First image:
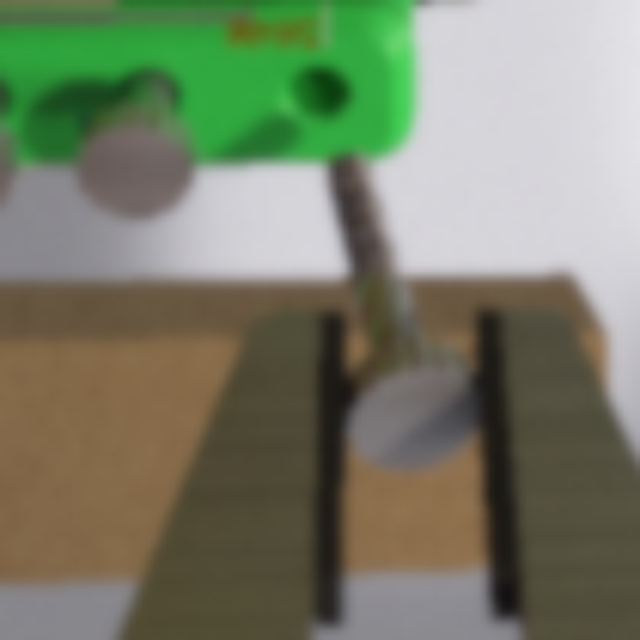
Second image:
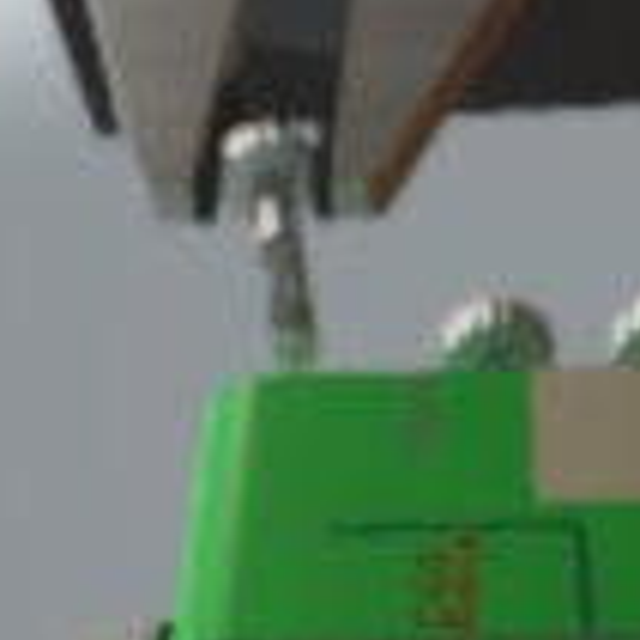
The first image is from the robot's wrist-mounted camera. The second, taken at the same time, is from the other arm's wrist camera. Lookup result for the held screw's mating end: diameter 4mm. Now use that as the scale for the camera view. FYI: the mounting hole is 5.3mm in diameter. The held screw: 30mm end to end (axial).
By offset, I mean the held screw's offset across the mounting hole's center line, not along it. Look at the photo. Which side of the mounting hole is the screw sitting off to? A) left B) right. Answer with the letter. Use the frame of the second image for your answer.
A
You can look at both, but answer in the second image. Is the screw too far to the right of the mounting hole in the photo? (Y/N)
N
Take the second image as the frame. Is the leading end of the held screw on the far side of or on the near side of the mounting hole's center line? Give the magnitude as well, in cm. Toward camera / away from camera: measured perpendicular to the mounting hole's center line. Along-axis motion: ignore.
0.07 cm to the far side
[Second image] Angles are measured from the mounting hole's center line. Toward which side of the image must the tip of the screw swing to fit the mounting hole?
Left
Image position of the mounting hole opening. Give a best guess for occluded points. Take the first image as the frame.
(316, 94)
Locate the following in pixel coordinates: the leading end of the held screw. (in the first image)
(347, 169)
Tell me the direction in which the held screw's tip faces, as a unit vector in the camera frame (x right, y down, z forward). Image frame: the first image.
[-0.22, -0.51, 0.83]
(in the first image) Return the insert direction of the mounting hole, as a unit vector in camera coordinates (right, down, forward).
[-0.06, -0.52, 0.85]
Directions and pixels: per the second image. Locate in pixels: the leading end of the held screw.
(297, 352)
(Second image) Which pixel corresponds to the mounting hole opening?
(322, 432)
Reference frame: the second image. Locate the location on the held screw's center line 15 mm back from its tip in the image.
(281, 252)
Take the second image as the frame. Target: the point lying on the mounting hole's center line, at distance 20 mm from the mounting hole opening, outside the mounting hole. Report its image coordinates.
(335, 284)
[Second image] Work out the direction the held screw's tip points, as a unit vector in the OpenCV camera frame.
[0.20, 0.62, -0.76]
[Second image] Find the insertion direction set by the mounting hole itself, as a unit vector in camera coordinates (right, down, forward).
[0.04, 0.63, -0.77]
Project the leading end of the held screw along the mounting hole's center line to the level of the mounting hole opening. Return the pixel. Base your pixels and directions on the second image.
(288, 435)
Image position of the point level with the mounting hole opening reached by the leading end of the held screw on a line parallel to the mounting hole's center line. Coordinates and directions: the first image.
(348, 97)
